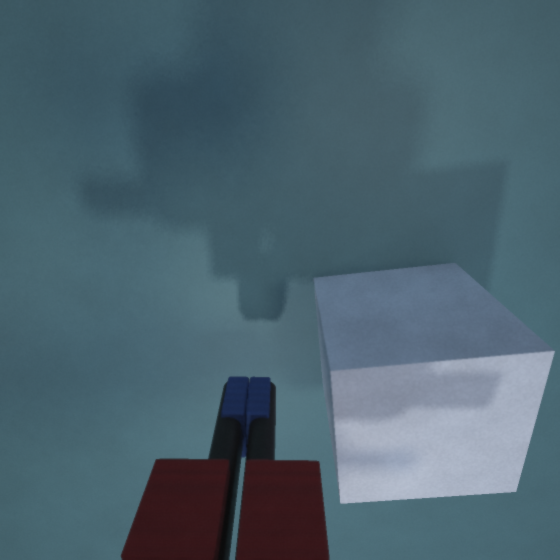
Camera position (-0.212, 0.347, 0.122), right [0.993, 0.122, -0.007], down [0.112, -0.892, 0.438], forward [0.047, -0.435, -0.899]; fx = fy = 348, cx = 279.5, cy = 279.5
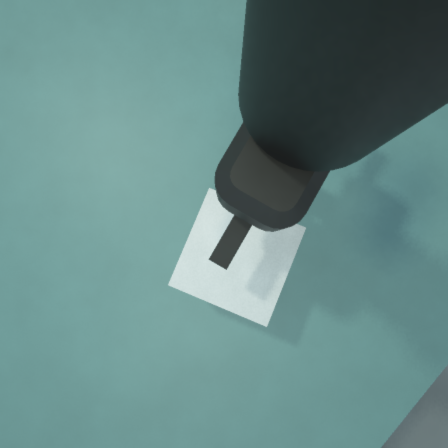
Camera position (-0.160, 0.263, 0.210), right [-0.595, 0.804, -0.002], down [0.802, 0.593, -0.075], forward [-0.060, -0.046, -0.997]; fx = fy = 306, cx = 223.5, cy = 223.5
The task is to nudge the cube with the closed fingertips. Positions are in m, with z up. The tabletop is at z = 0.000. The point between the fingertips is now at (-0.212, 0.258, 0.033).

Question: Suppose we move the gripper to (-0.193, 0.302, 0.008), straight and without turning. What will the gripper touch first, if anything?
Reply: The cube

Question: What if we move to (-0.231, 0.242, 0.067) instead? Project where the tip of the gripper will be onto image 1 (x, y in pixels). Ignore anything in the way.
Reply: (164, 529)

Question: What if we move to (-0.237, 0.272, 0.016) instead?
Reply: (188, 327)
